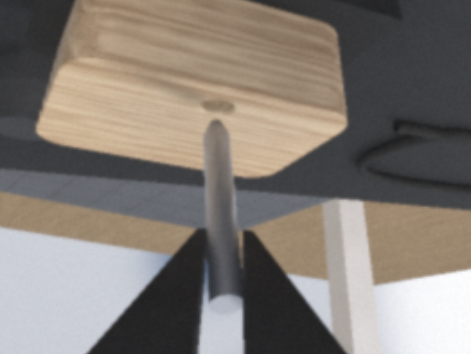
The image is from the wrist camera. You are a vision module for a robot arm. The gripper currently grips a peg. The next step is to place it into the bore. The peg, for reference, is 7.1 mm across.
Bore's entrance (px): x=216, y=108
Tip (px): x=215, y=124
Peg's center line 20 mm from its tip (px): x=219, y=189
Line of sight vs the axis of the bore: 66 deg
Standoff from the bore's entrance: 4 mm
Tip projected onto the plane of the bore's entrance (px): x=216, y=108
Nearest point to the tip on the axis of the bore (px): x=215, y=123
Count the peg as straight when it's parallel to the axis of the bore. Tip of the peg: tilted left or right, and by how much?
Left by 5°
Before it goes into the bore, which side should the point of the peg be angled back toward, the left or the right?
It should be angled back toward the right.
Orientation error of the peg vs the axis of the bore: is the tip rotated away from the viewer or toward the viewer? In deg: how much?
20 deg away
